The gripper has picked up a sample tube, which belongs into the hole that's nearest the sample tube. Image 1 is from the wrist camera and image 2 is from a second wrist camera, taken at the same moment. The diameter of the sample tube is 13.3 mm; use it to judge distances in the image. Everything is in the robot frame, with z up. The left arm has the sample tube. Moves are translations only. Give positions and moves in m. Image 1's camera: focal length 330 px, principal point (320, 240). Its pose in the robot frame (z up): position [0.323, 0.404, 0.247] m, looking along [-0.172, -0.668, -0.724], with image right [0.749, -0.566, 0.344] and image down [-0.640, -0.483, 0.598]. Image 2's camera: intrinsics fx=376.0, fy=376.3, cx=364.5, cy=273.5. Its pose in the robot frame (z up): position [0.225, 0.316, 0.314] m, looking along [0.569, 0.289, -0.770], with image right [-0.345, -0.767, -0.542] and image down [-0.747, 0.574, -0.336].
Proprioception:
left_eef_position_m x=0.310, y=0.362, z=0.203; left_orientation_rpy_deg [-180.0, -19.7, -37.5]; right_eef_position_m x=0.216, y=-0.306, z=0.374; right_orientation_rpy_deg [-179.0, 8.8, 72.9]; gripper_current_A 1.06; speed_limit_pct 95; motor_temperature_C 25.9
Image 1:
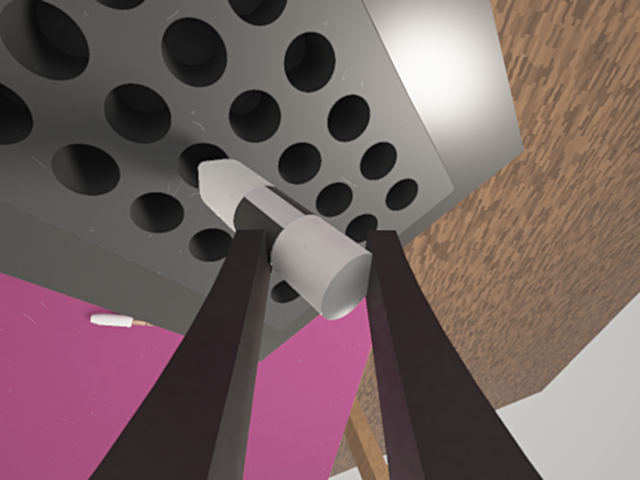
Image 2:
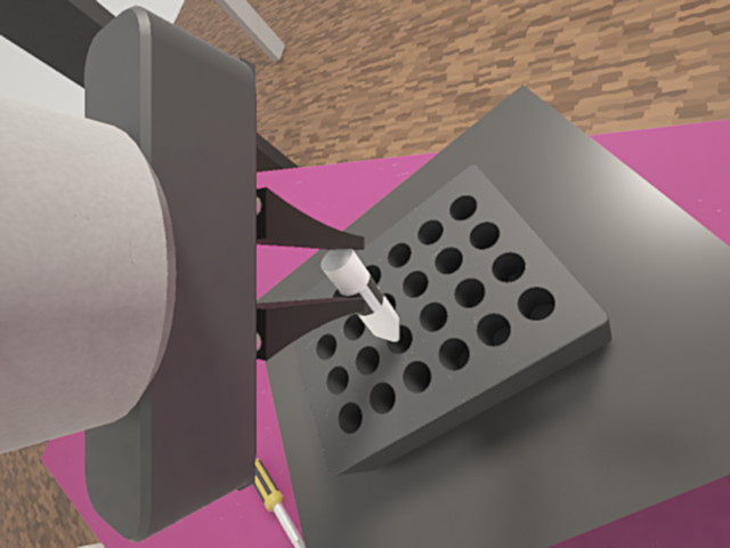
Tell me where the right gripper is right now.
x=0.216, y=-0.306, z=0.374

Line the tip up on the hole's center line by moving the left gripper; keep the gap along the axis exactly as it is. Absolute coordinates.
x=0.310, y=0.361, z=0.203

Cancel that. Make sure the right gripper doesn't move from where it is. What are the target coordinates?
x=0.216, y=-0.306, z=0.374
